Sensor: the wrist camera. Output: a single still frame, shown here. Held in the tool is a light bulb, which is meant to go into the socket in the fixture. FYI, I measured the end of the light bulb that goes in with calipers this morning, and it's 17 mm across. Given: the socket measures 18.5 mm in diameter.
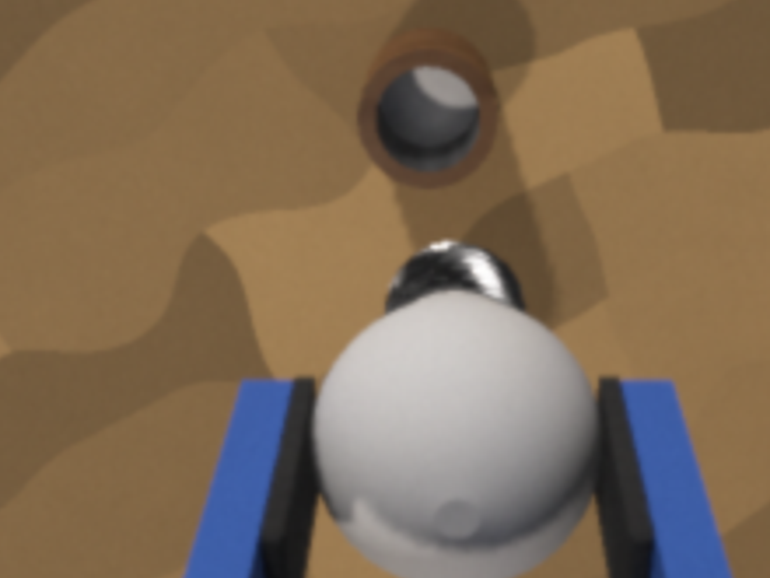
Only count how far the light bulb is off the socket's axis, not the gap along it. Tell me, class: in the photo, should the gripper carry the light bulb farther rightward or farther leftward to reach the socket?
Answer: It should carry it farther leftward.

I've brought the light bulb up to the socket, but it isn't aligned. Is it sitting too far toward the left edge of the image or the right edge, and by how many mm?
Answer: The right edge, 4 mm

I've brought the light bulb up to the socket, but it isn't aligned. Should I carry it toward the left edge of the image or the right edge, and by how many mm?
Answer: The left edge, 4 mm

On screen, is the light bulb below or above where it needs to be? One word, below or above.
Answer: below

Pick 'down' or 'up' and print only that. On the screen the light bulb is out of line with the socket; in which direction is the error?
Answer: down

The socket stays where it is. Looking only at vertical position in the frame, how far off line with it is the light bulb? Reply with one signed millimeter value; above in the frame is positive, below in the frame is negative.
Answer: -2 mm
